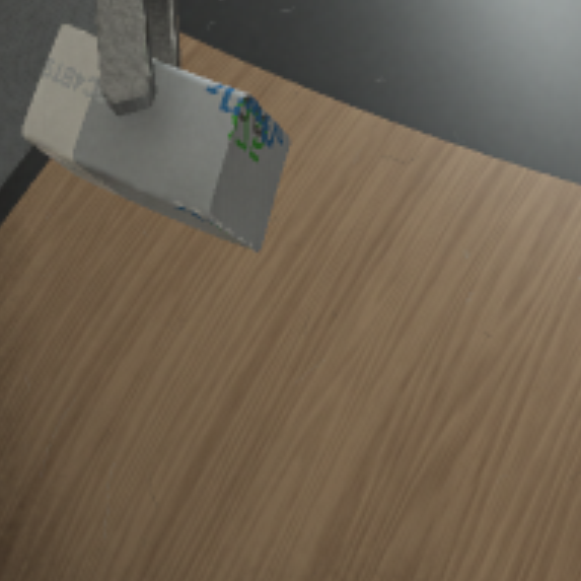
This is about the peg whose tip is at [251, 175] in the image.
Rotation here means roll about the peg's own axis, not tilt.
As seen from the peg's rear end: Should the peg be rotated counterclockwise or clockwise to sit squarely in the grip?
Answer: counterclockwise

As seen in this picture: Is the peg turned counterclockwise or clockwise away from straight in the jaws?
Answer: counterclockwise

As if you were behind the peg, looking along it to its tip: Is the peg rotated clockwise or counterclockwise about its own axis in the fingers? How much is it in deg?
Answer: clockwise, 17.8 degrees

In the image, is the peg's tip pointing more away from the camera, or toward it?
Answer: toward
